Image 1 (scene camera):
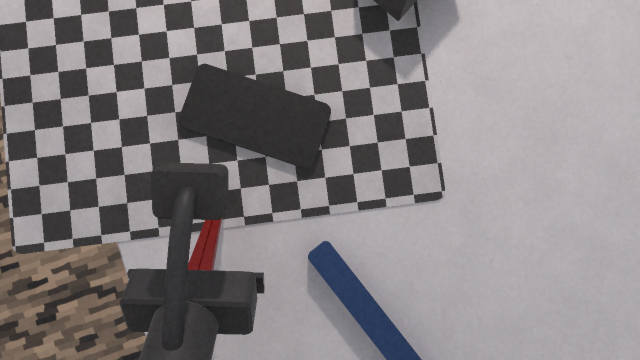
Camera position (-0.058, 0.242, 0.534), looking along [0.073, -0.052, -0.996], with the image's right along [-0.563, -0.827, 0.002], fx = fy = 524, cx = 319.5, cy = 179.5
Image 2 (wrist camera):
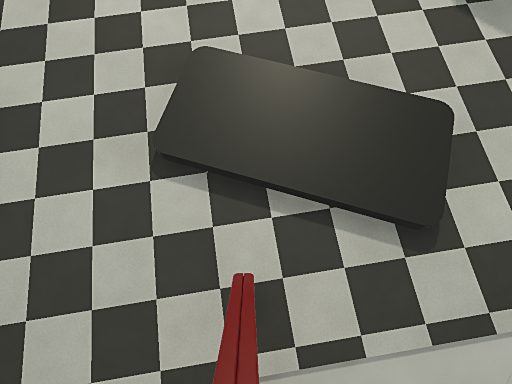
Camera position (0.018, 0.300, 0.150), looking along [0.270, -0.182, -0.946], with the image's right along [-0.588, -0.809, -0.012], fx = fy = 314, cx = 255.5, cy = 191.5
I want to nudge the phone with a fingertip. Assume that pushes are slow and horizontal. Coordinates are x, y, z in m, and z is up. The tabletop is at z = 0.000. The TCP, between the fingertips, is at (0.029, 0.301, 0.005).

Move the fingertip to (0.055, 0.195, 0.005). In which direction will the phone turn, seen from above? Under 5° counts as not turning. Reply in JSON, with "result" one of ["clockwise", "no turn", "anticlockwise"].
{"result": "anticlockwise"}
